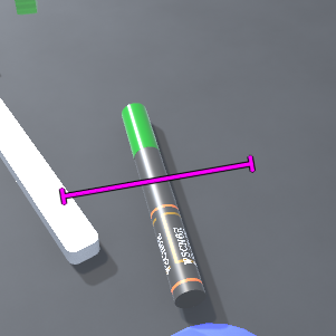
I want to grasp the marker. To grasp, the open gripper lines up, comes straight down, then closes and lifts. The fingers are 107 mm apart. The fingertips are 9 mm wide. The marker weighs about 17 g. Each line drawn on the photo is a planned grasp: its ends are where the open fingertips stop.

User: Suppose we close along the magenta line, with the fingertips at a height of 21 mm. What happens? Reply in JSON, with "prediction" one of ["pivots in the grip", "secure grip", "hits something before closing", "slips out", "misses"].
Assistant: {"prediction": "misses"}
